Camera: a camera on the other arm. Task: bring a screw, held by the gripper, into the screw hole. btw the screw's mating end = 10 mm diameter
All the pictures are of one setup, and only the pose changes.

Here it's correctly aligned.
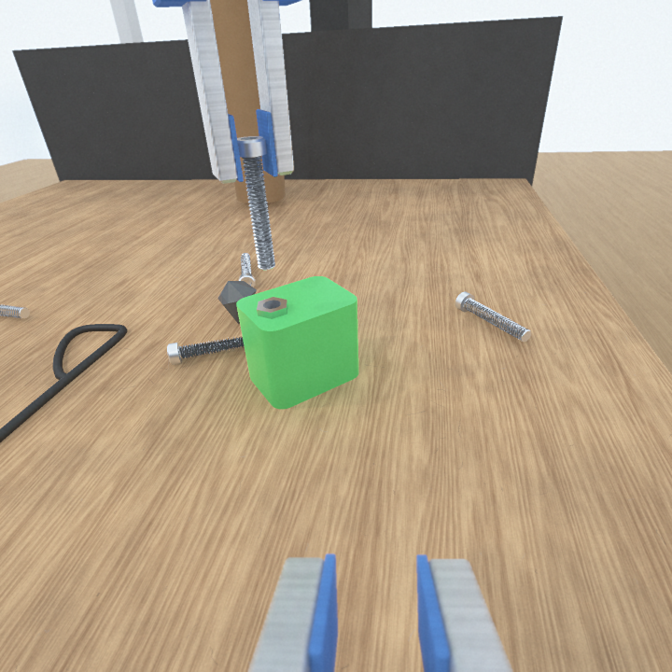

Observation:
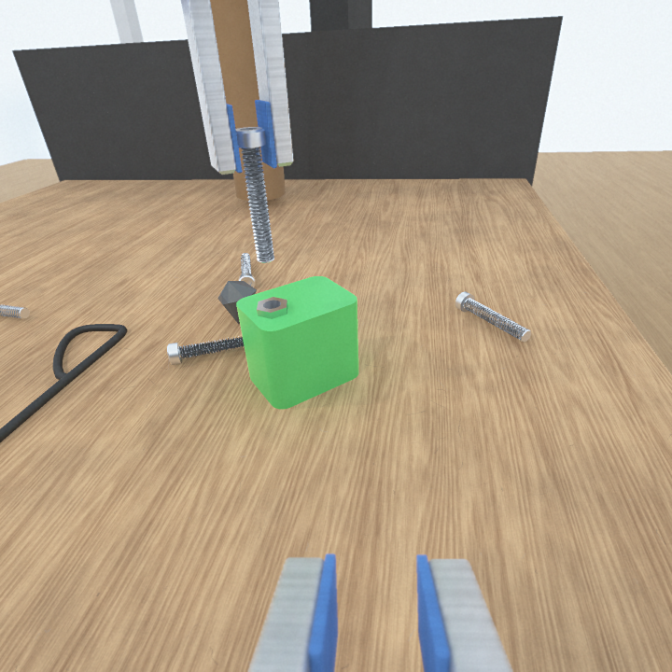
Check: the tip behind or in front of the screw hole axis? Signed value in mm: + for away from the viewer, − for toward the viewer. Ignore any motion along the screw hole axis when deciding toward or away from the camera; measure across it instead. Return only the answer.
0
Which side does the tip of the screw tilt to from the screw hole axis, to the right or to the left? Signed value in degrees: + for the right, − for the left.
0
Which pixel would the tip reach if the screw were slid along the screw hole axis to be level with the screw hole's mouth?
(272, 304)
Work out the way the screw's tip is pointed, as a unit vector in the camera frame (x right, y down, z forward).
[0.04, 0.85, 0.53]

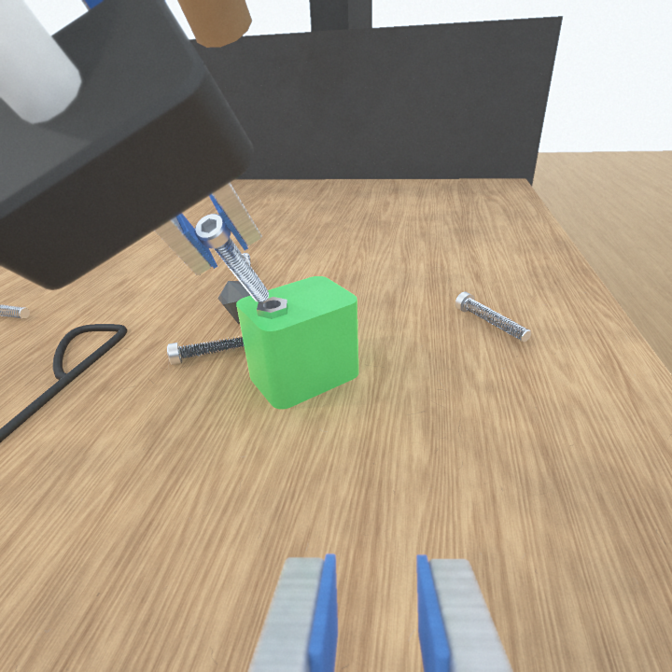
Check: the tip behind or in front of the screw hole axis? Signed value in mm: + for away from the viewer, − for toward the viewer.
+8
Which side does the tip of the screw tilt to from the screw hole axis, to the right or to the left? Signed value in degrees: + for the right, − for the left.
+16
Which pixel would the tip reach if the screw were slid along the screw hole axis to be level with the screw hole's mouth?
(262, 299)
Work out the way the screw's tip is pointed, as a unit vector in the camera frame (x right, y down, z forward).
[0.22, 0.42, 0.88]

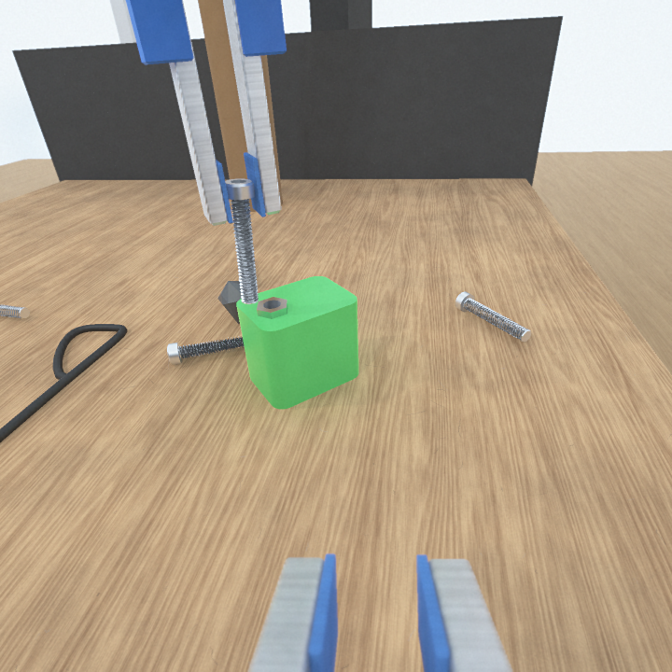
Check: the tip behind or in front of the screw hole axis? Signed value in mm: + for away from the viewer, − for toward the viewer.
-1
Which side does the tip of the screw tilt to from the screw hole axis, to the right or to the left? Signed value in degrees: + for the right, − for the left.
-3
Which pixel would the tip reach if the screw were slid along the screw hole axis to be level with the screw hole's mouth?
(251, 307)
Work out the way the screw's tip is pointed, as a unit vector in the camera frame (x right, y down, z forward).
[-0.01, 0.86, 0.50]

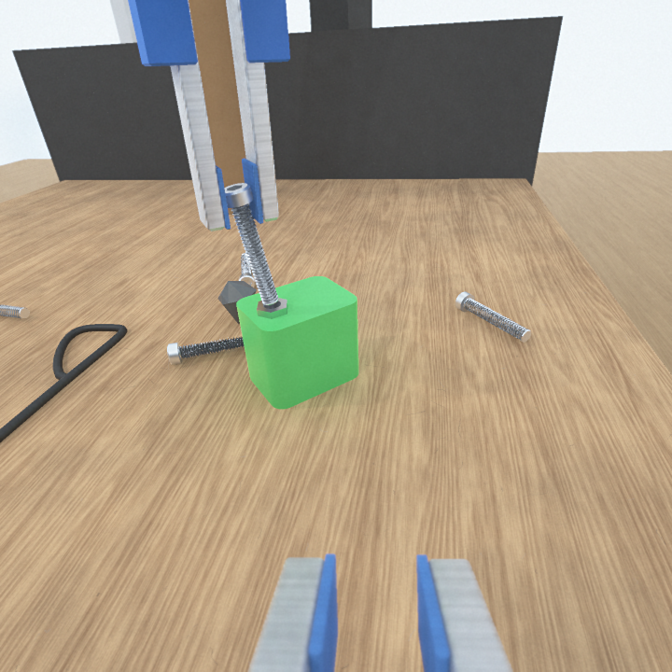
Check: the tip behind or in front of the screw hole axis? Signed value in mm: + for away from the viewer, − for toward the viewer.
-2
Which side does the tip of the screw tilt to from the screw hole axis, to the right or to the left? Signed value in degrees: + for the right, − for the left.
+9
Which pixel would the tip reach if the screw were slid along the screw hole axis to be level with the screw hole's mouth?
(271, 305)
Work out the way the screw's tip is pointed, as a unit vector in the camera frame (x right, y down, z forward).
[0.18, 0.80, 0.57]

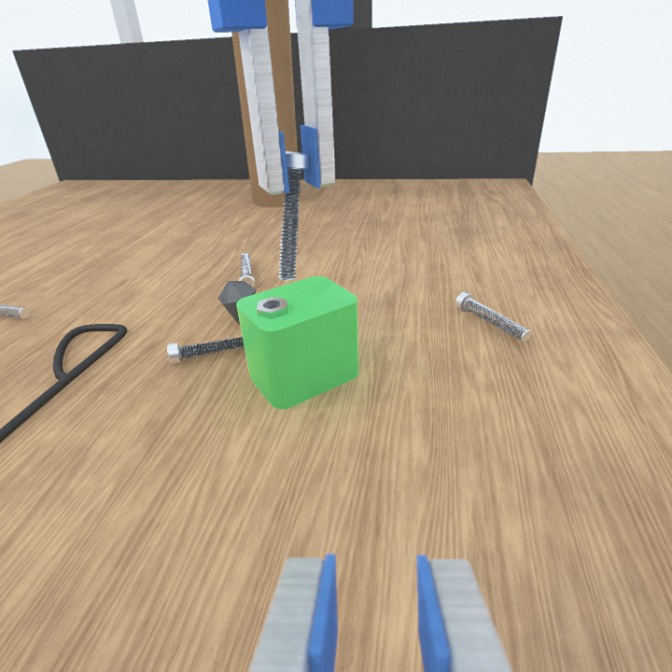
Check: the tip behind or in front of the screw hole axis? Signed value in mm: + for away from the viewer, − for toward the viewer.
-2
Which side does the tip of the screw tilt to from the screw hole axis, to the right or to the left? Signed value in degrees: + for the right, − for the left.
-10
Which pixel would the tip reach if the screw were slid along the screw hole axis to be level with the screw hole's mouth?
(289, 304)
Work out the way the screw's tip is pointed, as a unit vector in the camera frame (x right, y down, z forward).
[-0.10, 0.94, 0.33]

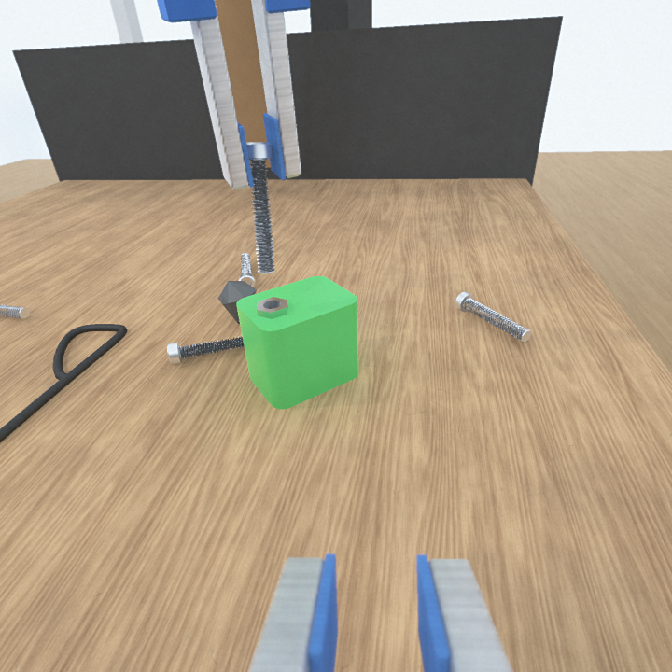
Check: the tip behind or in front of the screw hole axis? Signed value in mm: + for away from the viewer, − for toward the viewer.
-1
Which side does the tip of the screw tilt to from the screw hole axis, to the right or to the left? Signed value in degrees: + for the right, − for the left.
-3
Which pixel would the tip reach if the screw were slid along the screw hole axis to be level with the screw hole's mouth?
(271, 305)
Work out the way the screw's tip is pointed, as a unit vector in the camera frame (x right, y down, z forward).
[0.02, 0.94, 0.35]
